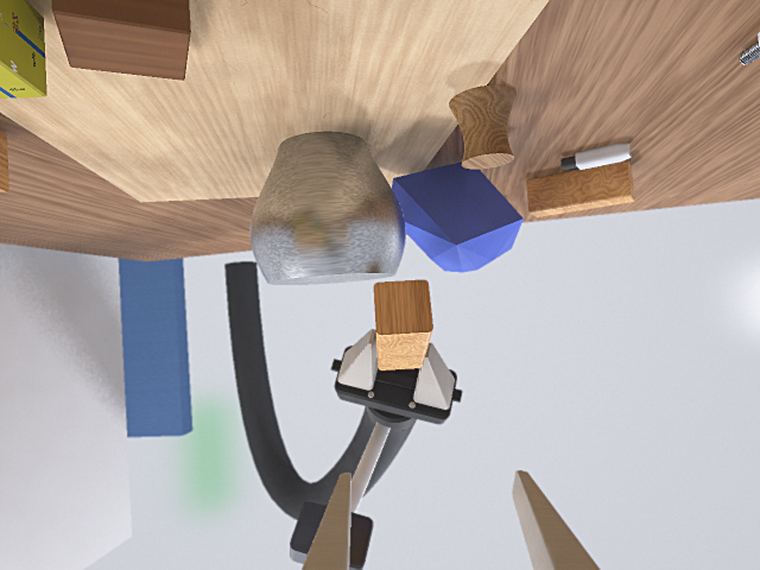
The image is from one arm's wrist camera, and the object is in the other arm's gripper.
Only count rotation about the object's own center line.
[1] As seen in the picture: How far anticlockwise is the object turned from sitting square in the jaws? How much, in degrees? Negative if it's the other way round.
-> +18

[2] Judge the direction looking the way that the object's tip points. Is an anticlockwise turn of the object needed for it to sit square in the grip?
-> Yes

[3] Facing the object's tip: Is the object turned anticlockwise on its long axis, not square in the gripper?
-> Yes

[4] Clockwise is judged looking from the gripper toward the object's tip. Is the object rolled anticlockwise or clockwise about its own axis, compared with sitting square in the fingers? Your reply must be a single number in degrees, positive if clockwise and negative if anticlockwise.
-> +18
